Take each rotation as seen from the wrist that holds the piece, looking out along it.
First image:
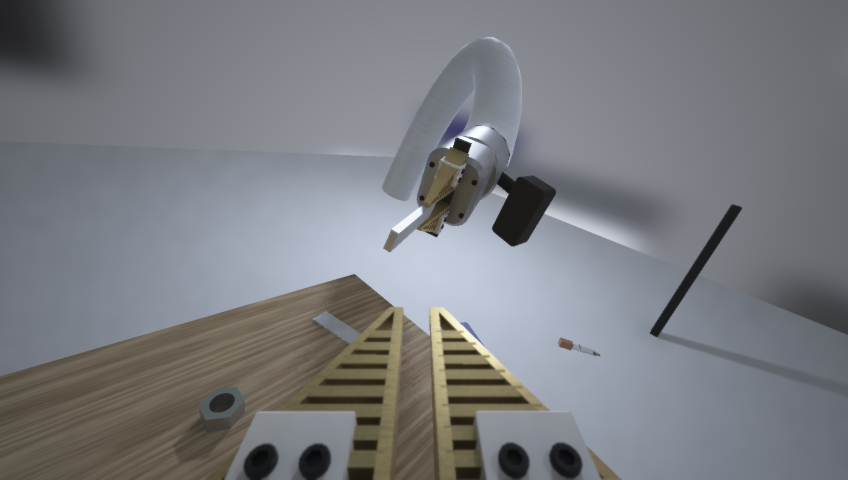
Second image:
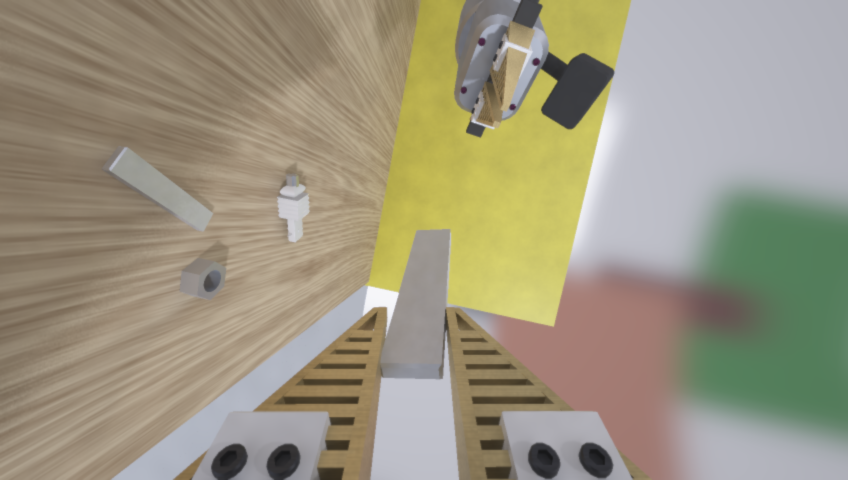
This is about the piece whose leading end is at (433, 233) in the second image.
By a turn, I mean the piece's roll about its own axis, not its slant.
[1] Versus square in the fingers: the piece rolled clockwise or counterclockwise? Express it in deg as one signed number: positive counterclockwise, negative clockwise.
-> 6.6
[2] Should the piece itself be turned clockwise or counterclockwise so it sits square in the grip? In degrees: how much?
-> 6.6° clockwise
